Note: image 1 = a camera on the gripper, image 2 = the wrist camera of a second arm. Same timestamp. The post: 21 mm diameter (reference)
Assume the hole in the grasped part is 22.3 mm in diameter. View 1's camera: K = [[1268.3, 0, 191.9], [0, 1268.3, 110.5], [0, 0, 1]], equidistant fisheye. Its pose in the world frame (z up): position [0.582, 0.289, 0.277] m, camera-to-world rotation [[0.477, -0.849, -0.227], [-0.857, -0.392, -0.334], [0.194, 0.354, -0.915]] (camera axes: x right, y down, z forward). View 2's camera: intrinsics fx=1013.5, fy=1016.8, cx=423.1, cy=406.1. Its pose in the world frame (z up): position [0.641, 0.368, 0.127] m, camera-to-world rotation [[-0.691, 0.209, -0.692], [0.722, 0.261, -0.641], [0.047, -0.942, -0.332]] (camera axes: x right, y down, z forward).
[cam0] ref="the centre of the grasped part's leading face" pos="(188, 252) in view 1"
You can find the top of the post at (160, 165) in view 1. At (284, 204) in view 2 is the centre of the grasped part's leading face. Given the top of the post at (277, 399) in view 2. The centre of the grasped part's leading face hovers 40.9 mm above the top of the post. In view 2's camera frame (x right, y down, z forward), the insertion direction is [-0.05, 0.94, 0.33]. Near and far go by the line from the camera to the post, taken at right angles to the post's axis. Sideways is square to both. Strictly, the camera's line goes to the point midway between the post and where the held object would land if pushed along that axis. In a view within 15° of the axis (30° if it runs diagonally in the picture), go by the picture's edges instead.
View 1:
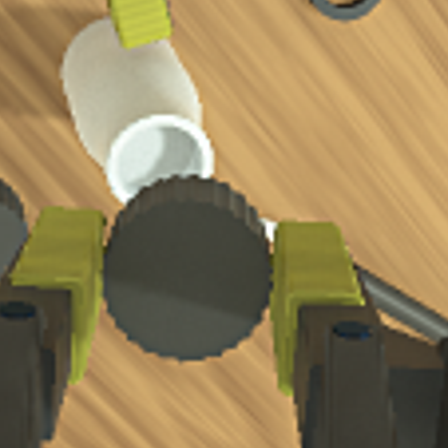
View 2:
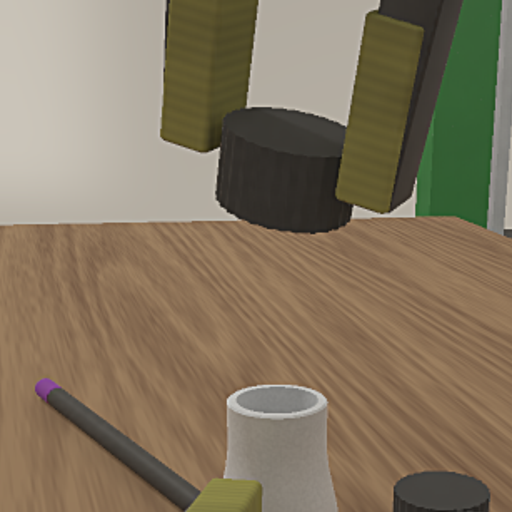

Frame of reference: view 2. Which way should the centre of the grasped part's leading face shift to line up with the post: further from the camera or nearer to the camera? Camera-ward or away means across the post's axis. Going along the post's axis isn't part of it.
further

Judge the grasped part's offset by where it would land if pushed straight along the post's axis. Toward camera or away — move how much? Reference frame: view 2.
3.2 mm away from the camera.

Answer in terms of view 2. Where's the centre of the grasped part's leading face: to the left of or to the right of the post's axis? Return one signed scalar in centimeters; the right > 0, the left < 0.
0.13

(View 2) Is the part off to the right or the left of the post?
It's off to the right.

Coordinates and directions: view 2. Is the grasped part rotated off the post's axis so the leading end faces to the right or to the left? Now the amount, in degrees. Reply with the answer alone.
8° left

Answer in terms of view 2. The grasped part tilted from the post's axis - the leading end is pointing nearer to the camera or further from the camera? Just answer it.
further
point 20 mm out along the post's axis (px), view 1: (179, 210)
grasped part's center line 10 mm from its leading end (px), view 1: (187, 272)
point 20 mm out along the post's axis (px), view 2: (277, 306)
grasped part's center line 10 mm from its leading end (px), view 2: (291, 155)
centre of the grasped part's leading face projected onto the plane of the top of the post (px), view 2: (283, 404)
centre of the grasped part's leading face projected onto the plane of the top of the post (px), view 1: (147, 155)

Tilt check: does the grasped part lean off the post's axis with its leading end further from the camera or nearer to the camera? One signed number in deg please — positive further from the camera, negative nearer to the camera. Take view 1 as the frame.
13

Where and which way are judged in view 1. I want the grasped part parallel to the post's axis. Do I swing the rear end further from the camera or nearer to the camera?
further
